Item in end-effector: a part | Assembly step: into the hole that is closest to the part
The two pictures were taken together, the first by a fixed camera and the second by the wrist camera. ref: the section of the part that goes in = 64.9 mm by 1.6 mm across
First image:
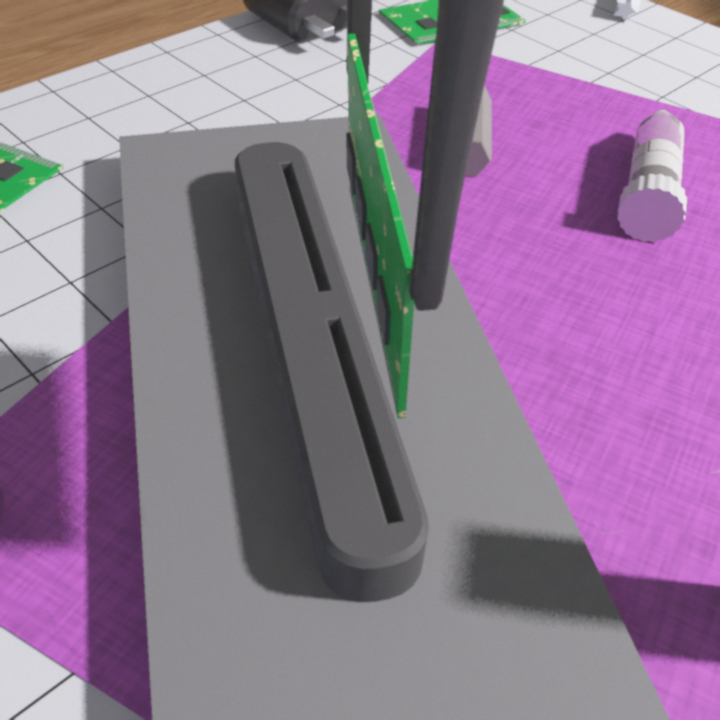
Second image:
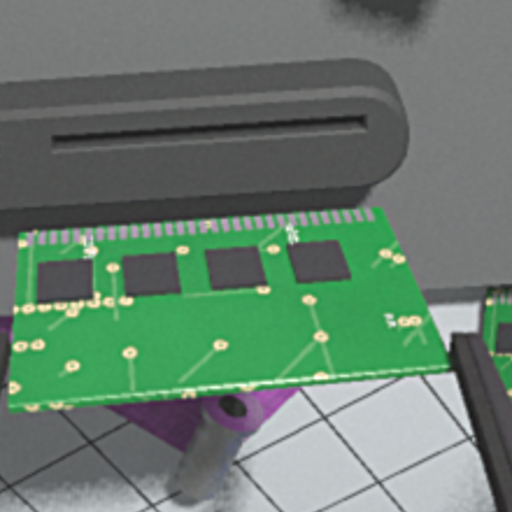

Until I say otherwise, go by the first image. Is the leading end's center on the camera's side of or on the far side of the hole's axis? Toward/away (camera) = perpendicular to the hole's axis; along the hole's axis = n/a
far side
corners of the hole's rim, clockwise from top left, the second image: (50, 137), (364, 116), (364, 130), (52, 151)
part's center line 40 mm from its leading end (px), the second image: (235, 384)
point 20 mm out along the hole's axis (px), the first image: (363, 351)
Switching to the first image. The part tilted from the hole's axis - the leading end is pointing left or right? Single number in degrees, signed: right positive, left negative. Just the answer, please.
2
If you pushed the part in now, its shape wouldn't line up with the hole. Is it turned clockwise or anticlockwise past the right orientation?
It's turned clockwise past it.
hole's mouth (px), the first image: (360, 408)
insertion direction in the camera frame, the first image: [-0.04, 0.70, 0.72]
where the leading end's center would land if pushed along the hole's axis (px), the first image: (367, 407)
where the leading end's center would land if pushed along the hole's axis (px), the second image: (206, 126)
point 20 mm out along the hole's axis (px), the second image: (206, 182)
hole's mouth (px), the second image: (207, 134)
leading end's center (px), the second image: (204, 222)
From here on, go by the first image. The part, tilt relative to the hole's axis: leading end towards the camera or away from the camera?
away
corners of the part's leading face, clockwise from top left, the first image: (350, 194), (356, 193), (404, 413), (396, 414)
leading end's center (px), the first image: (374, 292)
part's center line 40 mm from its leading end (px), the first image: (377, 142)
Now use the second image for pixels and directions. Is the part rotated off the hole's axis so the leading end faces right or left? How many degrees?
left, 7°
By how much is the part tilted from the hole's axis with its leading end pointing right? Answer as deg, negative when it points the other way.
-7
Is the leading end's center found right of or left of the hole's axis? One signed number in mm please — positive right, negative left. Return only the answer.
-0.3
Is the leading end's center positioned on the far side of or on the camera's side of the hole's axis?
camera's side
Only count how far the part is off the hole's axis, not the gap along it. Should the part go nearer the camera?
No
